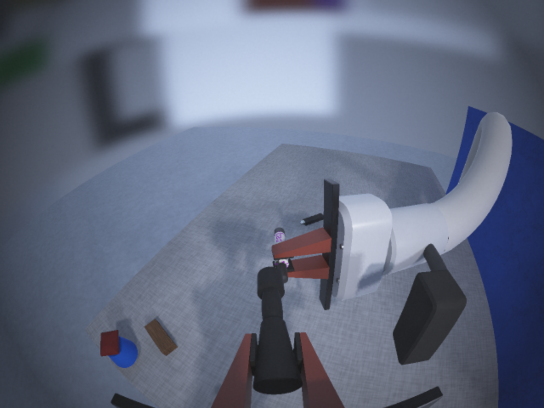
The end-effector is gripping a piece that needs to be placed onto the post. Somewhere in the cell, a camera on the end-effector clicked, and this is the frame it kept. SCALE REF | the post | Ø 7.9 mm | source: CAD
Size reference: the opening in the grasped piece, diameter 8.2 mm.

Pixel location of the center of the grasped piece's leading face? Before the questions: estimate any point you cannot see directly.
[269, 276]
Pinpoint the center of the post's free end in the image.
[283, 281]
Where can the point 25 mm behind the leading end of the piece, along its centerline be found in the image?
[271, 300]
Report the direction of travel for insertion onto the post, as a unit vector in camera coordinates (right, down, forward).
[0.00, -0.32, 0.95]
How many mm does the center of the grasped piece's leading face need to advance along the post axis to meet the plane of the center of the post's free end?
3.2 mm
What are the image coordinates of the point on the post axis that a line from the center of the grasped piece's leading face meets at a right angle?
[283, 284]
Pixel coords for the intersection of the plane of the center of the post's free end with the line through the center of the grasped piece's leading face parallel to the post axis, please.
[269, 273]
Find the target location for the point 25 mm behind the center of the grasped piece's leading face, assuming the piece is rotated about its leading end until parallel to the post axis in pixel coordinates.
[269, 300]
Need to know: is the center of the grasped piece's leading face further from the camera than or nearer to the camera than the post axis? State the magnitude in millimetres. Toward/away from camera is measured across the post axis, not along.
7.8 mm nearer
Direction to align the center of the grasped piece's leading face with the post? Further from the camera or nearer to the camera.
further
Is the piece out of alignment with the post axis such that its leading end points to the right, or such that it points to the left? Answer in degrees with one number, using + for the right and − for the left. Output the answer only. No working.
-3
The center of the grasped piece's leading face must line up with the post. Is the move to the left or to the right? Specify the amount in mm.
9.4 mm right
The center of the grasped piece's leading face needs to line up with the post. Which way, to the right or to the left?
right
